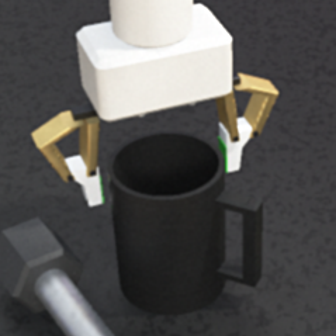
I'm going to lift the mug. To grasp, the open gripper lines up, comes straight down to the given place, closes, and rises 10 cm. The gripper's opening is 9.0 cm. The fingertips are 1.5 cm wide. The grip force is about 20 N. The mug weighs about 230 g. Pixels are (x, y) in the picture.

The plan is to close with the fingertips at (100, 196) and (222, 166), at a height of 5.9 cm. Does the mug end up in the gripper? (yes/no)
no
